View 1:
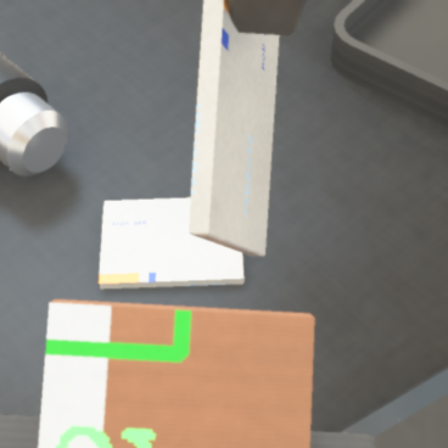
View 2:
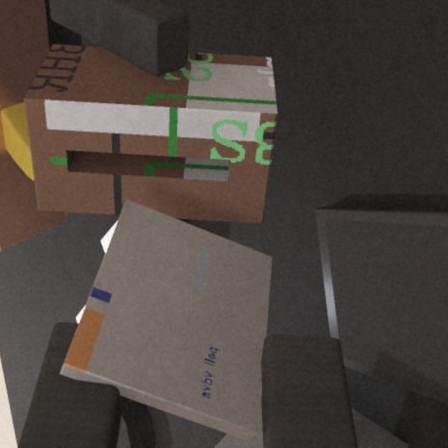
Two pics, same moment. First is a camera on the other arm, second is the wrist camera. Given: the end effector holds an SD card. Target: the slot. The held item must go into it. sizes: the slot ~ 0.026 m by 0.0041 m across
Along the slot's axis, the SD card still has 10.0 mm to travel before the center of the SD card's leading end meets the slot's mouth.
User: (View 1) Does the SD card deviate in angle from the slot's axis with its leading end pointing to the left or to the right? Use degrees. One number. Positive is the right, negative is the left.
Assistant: -1
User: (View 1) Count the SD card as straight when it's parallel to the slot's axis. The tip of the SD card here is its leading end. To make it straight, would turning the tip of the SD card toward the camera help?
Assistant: Yes
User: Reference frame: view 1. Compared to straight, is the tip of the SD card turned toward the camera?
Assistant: No
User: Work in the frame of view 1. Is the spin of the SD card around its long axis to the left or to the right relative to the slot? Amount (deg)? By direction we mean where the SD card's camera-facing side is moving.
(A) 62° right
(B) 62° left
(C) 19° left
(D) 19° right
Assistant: C
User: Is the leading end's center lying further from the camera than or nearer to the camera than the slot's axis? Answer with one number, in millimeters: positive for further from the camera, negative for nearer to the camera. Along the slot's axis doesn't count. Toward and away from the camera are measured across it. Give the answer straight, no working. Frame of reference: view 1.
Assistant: +8.8
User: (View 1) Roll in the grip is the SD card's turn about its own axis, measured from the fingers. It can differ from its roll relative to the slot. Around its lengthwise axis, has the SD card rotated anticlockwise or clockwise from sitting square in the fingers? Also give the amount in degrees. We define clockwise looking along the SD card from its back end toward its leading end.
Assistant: Clockwise, 19°
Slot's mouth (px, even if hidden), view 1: [181, 325]
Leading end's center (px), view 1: [231, 246]
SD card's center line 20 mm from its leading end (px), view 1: [242, 72]
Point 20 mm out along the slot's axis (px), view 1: [192, 135]
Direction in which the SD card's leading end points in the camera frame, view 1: [-0.07, 1.00, -0.03]
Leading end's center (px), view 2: [198, 232]
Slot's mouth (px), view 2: [148, 165]
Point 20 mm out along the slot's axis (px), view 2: [133, 245]
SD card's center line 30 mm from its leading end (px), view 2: [163, 390]
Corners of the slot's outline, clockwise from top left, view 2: [66, 150], [230, 159], [228, 181], [68, 171]
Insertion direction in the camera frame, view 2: [0.03, -0.60, 0.80]
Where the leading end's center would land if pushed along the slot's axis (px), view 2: [200, 194]
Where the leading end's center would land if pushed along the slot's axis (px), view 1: [226, 334]
